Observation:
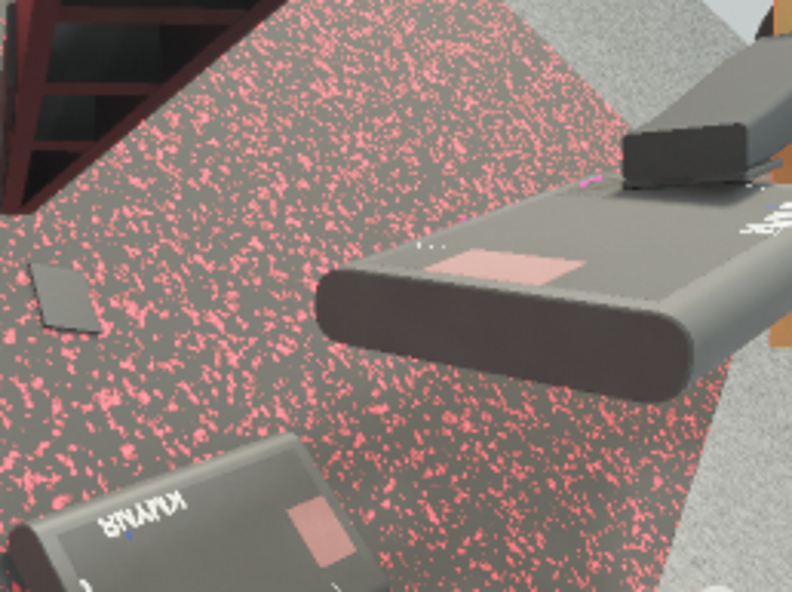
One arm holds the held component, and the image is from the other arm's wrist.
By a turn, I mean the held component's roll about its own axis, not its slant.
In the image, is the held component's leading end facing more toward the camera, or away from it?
toward

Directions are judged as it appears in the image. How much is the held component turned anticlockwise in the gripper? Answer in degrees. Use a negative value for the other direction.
-8

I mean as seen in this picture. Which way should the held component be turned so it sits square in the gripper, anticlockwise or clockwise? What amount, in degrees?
8° anticlockwise
